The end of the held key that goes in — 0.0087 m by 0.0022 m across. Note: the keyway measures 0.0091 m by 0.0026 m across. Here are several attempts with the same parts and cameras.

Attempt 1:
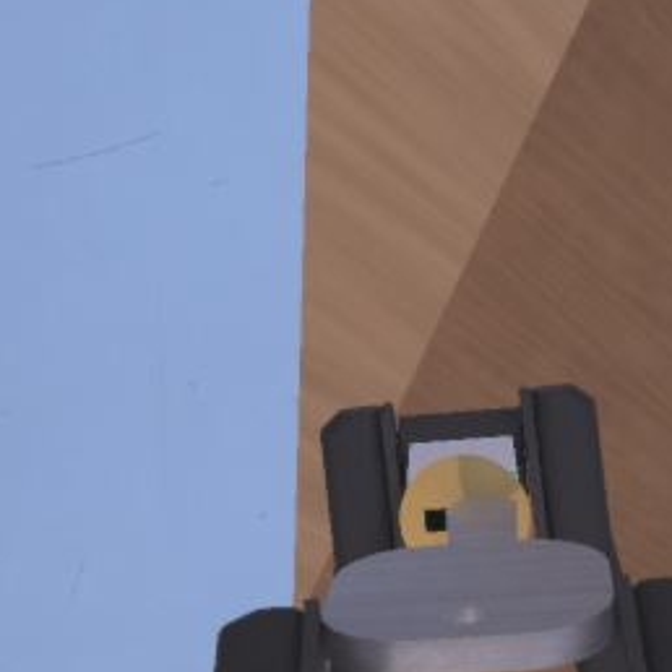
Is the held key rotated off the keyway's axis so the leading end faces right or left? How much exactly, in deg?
right, 3°
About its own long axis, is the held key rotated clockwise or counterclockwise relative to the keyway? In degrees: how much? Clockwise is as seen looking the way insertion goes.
0°
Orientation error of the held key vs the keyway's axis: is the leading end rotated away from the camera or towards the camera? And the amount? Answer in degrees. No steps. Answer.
away, 3°
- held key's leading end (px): [479, 505]
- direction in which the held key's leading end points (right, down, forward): [0.06, -0.03, 1.00]

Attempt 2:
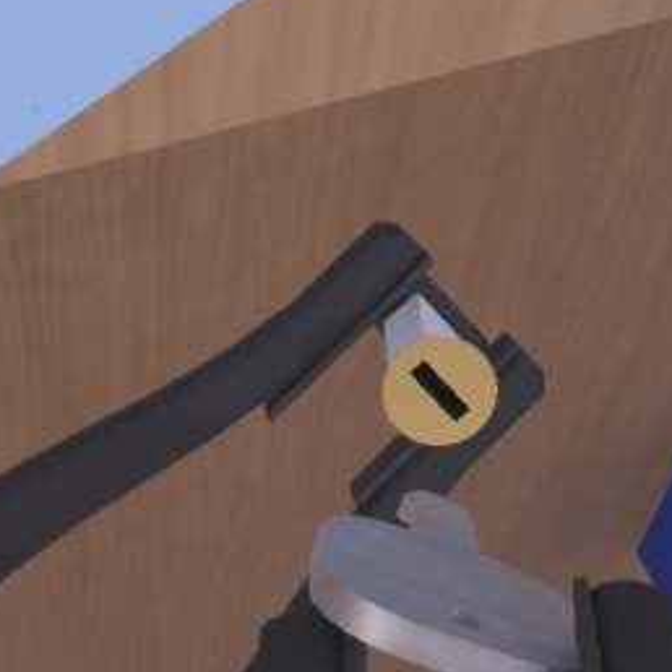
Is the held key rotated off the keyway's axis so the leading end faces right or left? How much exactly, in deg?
left, 2°
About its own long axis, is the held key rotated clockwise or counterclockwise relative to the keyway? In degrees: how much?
counterclockwise, 28°
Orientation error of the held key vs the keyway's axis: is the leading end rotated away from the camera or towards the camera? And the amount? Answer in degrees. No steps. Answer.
away, 8°
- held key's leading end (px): [427, 502]
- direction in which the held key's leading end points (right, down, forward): [-0.06, -0.05, 1.00]

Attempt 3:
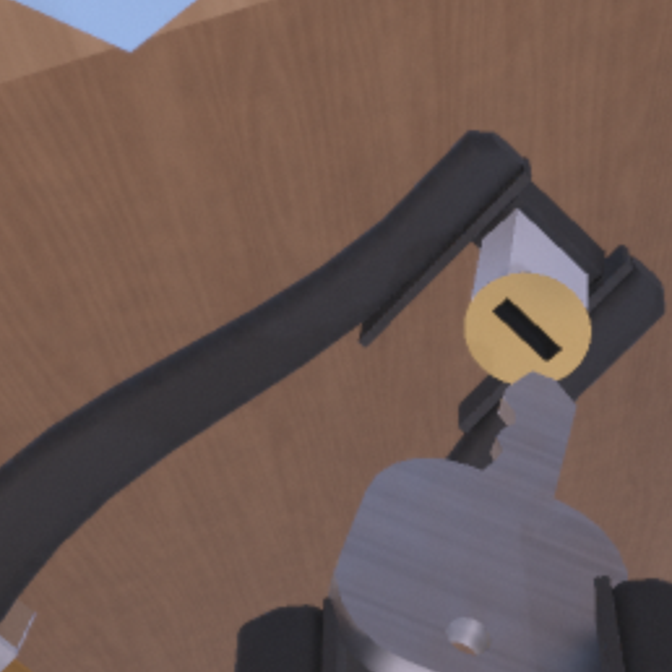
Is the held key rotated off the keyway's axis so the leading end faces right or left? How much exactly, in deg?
right, 7°
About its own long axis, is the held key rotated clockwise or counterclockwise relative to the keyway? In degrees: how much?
counterclockwise, 27°
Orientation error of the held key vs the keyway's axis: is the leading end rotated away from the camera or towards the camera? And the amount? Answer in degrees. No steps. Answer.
towards, 7°
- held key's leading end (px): [540, 382]
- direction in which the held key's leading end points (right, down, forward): [0.23, -0.43, 0.87]
